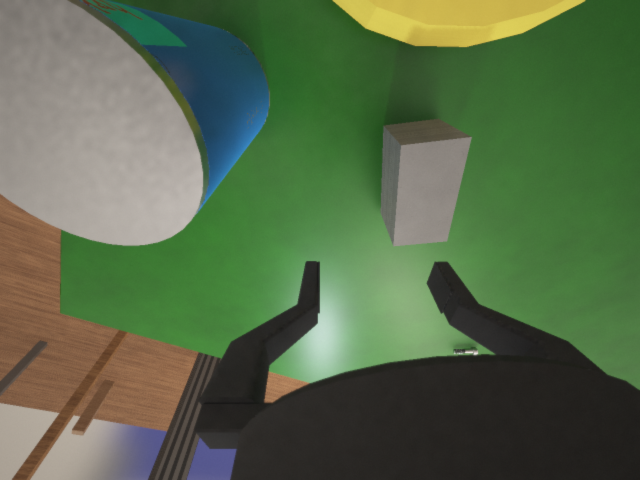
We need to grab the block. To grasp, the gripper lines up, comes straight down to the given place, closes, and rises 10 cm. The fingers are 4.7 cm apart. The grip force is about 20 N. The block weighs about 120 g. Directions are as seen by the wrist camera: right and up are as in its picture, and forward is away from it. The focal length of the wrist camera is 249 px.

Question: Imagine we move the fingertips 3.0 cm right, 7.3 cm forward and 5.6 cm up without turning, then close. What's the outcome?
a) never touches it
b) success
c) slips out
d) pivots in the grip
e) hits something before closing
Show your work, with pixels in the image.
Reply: Open fingertips: [361, 180] and [427, 181]
Their height above the table: 2.3 cm
Way in: a finger hits the block at [443, 188].
Answer: e

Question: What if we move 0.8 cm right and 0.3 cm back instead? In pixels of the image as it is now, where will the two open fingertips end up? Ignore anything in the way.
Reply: [339, 273] and [452, 273]

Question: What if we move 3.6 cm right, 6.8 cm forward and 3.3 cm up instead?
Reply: [370, 212] and [438, 212]

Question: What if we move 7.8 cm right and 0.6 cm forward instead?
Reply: [492, 270] and [596, 270]

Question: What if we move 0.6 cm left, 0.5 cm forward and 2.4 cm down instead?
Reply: [306, 324] and [412, 324]
